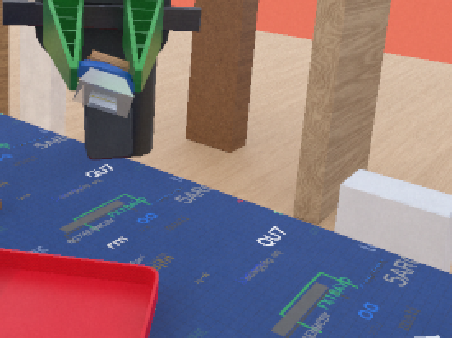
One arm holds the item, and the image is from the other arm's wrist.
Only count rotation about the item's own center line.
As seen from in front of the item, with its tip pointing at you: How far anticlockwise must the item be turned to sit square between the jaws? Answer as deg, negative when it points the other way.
16.6
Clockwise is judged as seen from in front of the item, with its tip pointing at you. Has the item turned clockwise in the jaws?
yes
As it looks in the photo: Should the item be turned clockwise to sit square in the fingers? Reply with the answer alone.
no
